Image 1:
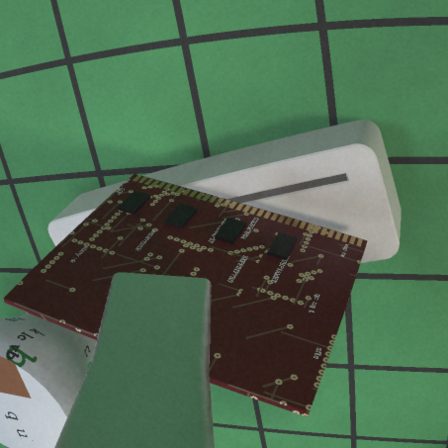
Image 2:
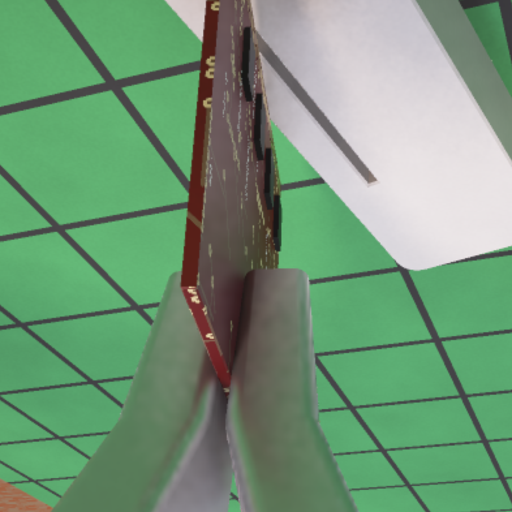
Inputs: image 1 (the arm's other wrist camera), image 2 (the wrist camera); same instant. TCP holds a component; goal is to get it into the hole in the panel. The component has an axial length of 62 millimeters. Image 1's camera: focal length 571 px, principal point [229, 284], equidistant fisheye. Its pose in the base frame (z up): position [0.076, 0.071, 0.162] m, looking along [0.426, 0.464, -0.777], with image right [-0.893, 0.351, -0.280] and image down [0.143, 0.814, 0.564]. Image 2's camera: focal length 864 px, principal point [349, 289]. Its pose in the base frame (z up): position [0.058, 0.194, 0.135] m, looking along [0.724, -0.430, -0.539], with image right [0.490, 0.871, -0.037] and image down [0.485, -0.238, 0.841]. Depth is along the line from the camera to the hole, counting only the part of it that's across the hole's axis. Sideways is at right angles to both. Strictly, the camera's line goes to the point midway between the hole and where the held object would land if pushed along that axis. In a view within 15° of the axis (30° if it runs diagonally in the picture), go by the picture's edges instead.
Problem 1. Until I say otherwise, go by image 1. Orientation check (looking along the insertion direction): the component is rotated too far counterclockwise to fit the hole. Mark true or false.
False
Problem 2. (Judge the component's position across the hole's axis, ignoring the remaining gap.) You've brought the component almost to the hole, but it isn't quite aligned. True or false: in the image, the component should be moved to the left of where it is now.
True
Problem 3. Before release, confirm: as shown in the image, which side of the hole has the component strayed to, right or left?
Right
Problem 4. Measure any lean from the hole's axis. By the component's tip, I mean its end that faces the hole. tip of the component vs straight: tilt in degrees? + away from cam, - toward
-4°
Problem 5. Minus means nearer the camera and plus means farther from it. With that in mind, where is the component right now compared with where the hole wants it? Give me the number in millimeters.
-4.6 mm
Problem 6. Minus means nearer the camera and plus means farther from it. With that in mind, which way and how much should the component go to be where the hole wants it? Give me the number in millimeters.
+4.6 mm
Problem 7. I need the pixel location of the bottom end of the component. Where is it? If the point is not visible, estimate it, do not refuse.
[245, 206]
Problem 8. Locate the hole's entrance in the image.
[229, 202]
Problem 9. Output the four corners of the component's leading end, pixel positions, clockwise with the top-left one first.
[138, 174], [362, 238], [361, 243], [138, 179]
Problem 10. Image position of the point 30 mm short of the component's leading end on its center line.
[203, 266]
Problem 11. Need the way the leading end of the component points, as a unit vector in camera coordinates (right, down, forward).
[0.36, -0.58, 0.73]
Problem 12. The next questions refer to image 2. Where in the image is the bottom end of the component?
[256, 61]
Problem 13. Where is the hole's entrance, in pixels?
[278, 68]
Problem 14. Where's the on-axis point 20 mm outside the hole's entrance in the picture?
[268, 155]
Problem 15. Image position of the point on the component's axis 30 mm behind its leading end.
[248, 212]
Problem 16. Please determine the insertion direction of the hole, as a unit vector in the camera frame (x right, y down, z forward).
[0.04, -0.84, 0.54]
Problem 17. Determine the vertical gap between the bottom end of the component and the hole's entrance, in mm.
4.6 mm
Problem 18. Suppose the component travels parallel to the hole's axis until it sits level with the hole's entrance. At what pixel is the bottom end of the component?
[258, 42]
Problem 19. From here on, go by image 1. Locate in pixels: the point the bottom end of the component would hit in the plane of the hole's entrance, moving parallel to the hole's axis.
[249, 199]
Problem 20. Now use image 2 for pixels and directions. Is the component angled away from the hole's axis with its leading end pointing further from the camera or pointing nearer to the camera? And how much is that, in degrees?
nearer, 4°
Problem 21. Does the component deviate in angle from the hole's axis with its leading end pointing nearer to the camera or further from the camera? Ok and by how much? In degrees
nearer, 4°
